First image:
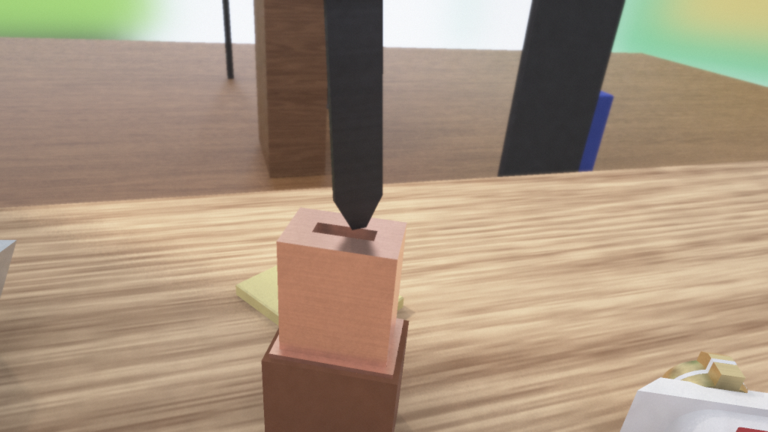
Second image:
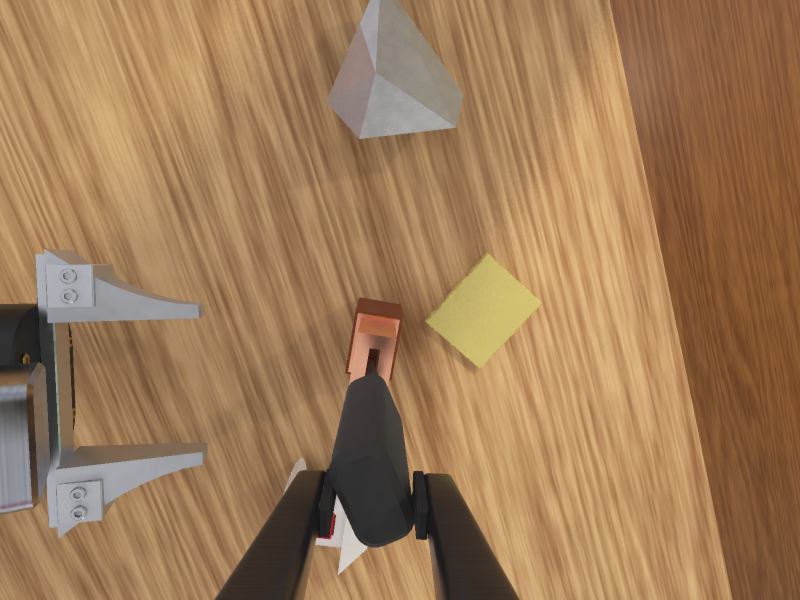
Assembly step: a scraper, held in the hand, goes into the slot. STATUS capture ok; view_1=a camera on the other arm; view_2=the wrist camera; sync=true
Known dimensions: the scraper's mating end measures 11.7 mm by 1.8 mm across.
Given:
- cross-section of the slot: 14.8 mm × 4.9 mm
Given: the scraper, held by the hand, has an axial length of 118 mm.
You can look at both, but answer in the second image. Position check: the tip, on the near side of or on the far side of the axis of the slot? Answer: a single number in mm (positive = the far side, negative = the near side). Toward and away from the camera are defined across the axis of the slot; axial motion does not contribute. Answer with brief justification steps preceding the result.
The second image: tip at (375, 371), slot at (372, 364)
The first image: tip at (358, 228), slot at (345, 231)
Let g be the gap along the axis, d the offset away from the second image's camera, and s the offset to the right in the second image
s ≈ 1.8 mm
In the second image it looks 3.0 mm out along the axis: 0.3 g + 0.96 d - 0.01 s = 3.0
In the first image it looks 1.0 mm out along the axis: 0.87 g - 0.05 d + 0.49 s = 1.0
Solving: g = 0.3 mm, d = 3.0 mm
Answer: 3.0

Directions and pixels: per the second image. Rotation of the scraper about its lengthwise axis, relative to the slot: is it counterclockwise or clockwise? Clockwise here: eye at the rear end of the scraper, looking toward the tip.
Counterclockwise

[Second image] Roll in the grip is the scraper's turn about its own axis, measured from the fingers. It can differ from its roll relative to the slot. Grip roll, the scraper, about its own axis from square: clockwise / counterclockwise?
Counterclockwise

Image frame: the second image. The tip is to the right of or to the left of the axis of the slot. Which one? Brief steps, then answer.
Tip at (375, 371), slot at (372, 364)
Gap along the axis ≈ 0.3 mm
Pushed straight in, it lands at (375, 371)
Its miss has a component of 4.0 px right
Scale that way ≈ 2.21 px/mm
Offset = 4.0 / 2.21 = 1.8 mm
Answer: Right

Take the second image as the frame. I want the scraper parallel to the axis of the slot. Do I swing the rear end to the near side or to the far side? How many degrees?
Far side, 4°

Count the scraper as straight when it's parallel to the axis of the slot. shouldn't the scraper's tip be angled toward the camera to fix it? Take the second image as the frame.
yes
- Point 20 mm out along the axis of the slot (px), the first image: (348, 151)
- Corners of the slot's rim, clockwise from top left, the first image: (317, 222), (377, 231), (374, 241), (311, 231)
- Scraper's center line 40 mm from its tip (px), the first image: (354, 55)
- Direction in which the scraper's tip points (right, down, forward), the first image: [0.00, 0.89, 0.46]
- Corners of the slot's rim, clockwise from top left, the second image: (369, 348), (380, 349), (374, 380), (364, 379)
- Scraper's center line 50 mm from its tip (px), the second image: (374, 405)
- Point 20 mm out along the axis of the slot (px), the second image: (371, 379)
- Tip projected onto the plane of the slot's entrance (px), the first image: (358, 229)
